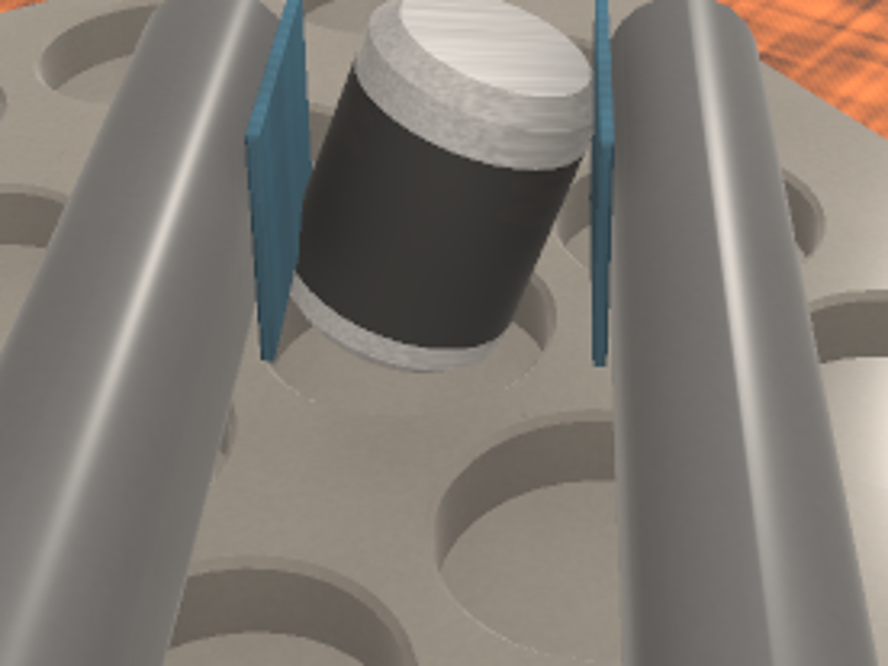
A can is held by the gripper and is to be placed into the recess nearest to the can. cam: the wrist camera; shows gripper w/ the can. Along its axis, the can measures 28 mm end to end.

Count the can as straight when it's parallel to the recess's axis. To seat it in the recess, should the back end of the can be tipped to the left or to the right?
left
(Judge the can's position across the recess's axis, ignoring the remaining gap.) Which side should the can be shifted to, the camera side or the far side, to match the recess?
The far side, 11.2 mm.
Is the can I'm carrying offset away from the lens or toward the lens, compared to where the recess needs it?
It's offset toward the lens.
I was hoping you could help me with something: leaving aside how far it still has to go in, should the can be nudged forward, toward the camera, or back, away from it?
back
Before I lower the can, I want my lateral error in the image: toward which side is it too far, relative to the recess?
The left.
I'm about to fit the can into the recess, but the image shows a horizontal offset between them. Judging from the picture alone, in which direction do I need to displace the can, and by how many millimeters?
Right, 1.7 mm.
